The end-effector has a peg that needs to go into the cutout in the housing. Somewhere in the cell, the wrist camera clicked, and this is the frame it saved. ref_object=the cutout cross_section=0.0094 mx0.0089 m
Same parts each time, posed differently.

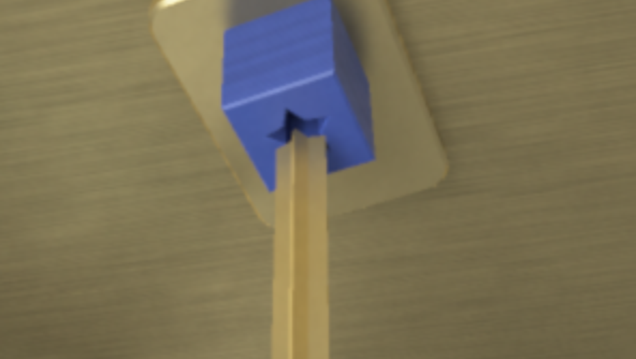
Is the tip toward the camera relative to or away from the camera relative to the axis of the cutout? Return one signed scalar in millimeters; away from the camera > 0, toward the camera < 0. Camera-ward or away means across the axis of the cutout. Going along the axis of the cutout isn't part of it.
1.4

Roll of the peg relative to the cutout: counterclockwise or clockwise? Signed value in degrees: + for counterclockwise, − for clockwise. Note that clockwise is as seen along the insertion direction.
-2
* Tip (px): [303, 148]

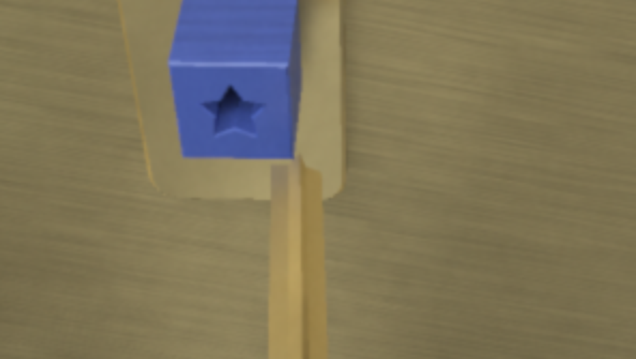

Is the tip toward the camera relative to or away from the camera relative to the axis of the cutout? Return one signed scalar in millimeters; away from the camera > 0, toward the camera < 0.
5.9

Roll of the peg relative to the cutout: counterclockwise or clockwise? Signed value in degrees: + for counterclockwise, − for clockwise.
-12
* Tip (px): [295, 174]

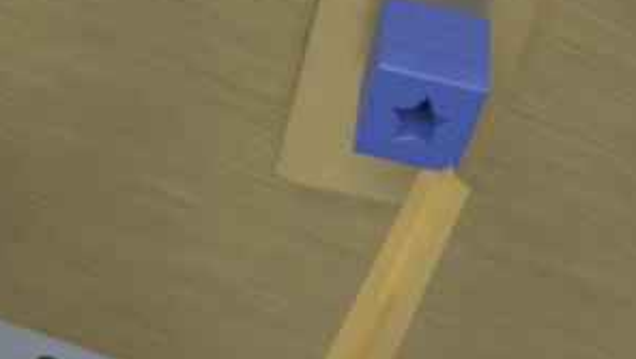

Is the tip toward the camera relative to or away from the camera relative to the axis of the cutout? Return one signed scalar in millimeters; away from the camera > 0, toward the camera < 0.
-1.0

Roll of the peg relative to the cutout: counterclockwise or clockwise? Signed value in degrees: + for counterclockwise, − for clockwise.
1
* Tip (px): [444, 184]

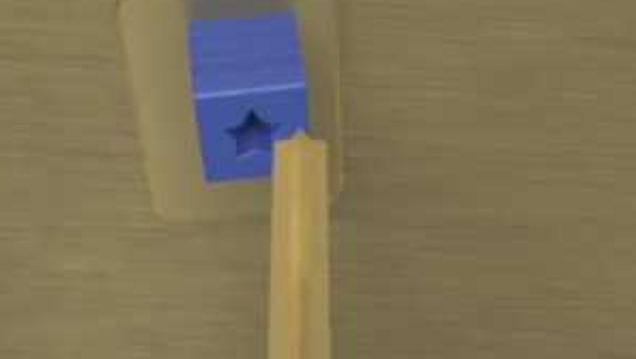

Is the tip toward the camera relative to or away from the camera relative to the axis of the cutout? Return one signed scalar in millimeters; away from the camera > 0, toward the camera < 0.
-5.5

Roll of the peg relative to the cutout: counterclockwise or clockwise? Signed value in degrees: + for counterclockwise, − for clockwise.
-3
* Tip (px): [300, 148]

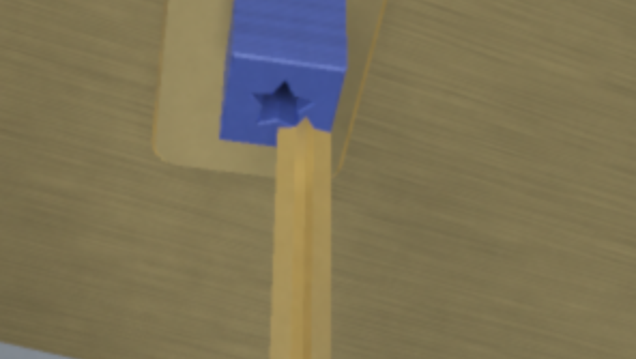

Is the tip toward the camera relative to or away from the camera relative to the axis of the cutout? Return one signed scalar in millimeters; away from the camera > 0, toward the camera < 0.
-4.9

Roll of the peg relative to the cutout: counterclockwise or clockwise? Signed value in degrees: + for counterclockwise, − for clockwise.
4
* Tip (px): [303, 137]

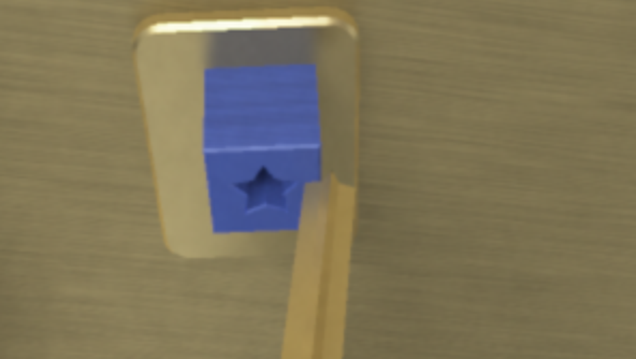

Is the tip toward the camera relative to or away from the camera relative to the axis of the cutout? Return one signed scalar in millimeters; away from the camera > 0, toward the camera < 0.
-0.2

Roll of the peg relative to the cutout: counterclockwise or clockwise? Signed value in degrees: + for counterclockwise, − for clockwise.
-6
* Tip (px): [329, 192]

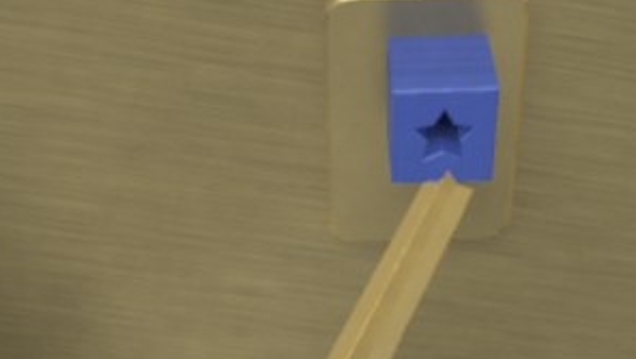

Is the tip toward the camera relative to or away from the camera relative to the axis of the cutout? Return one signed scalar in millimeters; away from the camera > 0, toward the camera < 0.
-5.3

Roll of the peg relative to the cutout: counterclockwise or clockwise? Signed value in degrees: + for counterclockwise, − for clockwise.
3
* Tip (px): [448, 192]

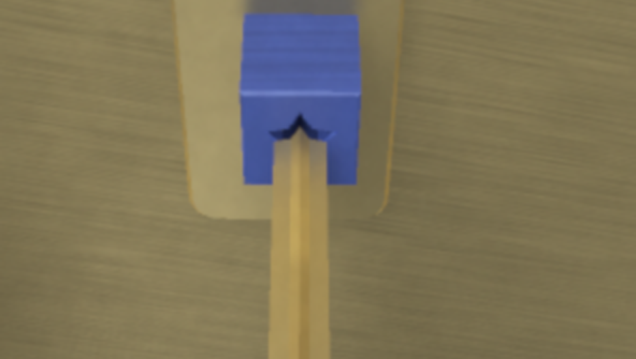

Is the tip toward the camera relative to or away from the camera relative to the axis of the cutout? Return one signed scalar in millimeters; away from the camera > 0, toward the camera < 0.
0.0

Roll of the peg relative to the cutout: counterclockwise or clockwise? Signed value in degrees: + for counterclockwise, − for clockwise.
0
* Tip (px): [300, 148]
